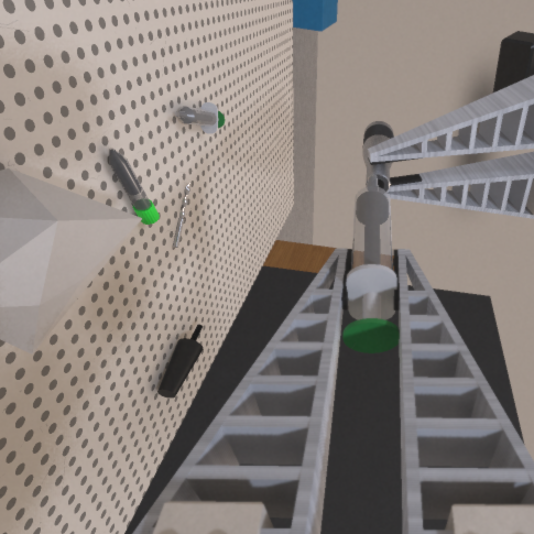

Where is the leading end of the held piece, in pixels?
[372, 178]

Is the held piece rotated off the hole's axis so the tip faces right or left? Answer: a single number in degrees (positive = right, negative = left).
-1

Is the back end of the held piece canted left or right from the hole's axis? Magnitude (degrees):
Right, 1°

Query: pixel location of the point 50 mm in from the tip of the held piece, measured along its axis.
[372, 269]

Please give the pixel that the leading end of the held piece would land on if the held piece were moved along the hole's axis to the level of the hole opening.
[373, 167]

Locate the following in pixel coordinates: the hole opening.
[377, 185]

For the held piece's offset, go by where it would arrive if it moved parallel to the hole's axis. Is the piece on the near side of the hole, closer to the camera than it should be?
Yes

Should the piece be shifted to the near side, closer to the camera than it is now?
No

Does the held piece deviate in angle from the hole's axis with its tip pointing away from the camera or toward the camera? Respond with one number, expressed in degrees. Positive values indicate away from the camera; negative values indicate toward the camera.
-6
